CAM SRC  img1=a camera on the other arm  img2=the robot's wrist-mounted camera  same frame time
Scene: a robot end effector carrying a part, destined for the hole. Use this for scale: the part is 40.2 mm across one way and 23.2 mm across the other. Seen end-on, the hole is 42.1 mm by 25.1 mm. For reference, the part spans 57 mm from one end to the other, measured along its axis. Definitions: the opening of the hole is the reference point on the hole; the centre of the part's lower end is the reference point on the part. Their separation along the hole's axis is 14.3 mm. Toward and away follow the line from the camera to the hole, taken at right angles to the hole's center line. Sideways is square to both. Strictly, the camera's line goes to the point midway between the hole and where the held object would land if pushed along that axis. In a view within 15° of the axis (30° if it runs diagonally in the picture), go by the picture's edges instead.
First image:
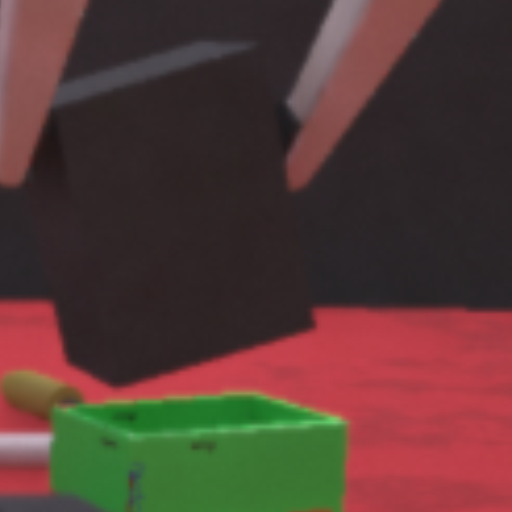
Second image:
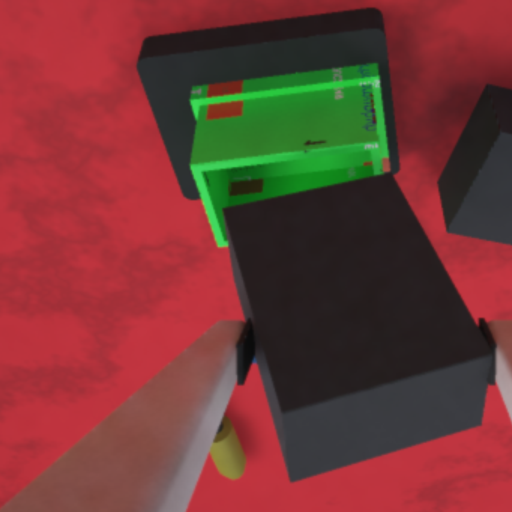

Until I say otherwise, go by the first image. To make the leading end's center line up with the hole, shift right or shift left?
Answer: right

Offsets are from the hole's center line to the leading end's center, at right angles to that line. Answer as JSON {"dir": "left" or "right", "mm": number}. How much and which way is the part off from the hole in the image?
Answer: {"dir": "left", "mm": 2.0}

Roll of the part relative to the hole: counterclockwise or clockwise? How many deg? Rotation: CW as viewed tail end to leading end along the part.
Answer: clockwise, 6 deg

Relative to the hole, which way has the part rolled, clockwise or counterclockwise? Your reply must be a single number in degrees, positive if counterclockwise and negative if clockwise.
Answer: -6

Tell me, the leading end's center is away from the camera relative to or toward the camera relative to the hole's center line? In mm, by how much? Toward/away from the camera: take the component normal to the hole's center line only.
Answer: toward, 5.5 mm

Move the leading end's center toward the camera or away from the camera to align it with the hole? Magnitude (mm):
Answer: away, 5.5 mm

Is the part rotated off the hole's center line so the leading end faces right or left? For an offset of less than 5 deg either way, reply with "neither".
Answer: right

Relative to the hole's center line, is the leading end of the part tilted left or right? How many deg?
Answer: right, 12 deg

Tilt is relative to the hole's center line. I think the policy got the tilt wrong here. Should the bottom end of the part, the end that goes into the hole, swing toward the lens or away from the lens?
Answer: toward

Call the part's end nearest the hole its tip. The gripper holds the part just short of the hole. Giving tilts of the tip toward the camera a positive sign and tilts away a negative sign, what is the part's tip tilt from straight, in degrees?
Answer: -9°

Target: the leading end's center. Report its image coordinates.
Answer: (186, 348)

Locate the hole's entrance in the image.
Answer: (195, 413)

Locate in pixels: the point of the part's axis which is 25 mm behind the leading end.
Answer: (161, 229)

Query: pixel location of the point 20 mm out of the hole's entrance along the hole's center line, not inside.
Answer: (199, 316)

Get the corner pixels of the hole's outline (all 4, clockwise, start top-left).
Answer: (67, 407), (250, 394), (331, 419), (134, 433)

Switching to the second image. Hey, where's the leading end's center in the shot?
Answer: (310, 225)

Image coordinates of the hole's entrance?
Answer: (294, 197)

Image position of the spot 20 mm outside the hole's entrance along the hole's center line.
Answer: (293, 255)

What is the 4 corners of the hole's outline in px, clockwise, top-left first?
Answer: (200, 171), (370, 150), (380, 222), (224, 241)

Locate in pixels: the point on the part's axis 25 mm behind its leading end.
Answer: (341, 300)

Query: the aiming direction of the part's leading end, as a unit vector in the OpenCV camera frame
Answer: [-0.31, -0.61, 0.72]

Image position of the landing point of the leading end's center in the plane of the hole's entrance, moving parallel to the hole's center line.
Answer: (310, 185)

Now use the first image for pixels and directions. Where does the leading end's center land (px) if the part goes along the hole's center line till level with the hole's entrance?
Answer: (183, 418)

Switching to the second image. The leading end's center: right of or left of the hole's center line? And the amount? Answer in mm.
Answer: right, 4.1 mm

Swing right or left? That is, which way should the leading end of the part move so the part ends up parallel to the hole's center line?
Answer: right

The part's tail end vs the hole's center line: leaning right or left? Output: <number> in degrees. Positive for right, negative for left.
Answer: 15
